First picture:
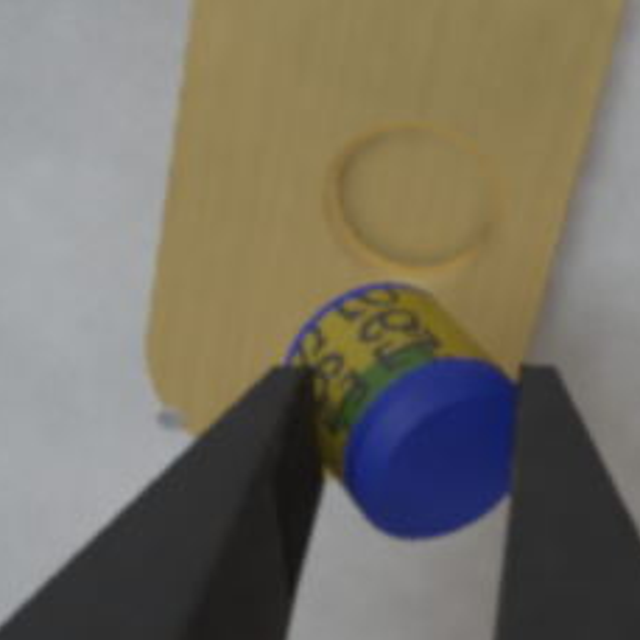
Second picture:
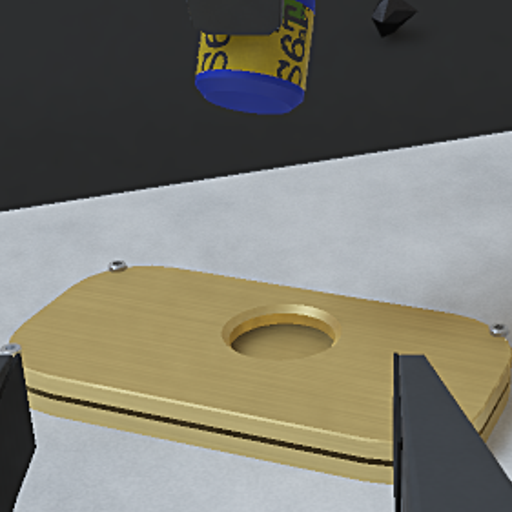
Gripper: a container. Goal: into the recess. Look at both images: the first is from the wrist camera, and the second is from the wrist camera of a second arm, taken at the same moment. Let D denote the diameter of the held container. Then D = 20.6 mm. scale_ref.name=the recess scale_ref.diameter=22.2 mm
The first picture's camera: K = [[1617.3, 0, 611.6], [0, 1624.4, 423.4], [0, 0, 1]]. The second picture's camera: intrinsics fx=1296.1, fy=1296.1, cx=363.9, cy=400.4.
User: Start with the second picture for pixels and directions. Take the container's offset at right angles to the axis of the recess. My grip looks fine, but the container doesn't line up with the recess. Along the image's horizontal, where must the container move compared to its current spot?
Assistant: To the right of it.
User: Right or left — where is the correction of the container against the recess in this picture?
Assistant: Right
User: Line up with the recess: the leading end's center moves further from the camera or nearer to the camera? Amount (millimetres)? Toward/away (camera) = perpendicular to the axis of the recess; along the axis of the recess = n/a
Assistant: 0.5 mm nearer
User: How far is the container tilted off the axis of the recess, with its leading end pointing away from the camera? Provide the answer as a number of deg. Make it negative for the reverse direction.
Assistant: -31
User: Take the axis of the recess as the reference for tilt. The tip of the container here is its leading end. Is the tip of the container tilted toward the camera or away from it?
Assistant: toward
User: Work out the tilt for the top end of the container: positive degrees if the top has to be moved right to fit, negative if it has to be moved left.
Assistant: -10°
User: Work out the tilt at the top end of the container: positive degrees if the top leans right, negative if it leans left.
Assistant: +10°
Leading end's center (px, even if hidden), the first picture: (361, 357)
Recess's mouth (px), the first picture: (413, 207)
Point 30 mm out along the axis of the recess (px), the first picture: (387, 312)
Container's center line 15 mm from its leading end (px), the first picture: (422, 428)
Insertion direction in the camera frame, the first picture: [0.00, -0.54, 0.84]
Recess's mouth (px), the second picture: (281, 331)
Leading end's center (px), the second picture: (248, 102)
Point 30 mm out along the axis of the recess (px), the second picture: (276, 196)
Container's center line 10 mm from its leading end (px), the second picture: (254, 50)
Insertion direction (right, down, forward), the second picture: [0.00, 0.86, 0.51]
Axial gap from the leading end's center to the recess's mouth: 48.8 mm
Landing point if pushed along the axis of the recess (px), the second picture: (259, 331)
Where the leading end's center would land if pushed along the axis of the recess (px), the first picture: (408, 176)
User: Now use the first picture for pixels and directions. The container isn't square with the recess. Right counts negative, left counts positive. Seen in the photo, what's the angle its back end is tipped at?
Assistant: -32°
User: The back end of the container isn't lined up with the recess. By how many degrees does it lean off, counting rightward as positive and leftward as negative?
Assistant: +32°
